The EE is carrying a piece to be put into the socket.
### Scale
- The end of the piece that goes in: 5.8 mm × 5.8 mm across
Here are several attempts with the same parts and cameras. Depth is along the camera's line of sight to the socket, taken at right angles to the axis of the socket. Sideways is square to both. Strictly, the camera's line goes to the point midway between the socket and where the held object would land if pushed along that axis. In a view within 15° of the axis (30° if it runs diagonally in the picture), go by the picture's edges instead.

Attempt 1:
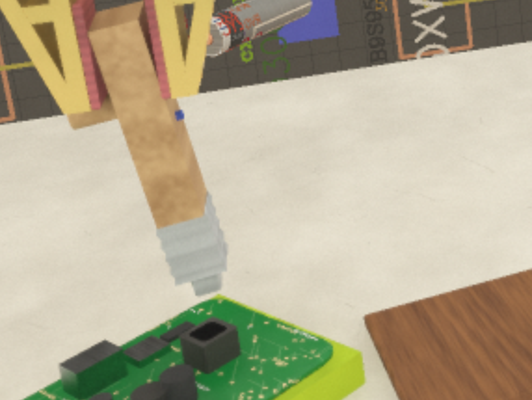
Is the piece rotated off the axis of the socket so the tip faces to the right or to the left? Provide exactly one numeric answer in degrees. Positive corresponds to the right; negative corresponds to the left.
7

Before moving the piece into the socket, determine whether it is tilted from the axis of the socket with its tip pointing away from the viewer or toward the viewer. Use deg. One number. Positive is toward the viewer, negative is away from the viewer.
-4
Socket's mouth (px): (208, 331)
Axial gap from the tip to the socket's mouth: 11 mm

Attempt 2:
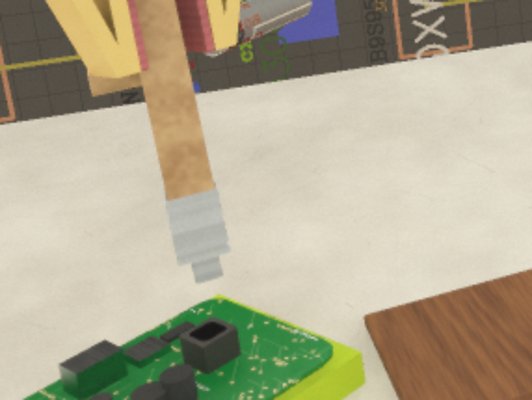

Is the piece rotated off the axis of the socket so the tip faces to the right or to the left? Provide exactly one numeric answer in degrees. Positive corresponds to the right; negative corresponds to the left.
2

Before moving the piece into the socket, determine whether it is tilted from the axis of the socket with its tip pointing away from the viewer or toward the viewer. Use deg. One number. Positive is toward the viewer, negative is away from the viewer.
7
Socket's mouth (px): (208, 331)
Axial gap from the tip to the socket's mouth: 14 mm

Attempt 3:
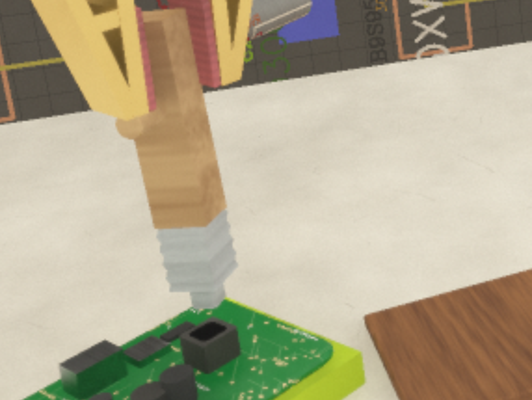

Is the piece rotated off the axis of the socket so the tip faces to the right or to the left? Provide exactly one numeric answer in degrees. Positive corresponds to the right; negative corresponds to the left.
2

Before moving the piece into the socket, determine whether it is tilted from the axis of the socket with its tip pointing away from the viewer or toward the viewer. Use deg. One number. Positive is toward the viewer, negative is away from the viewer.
2
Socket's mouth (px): (208, 331)
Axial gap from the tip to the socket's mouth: 8 mm
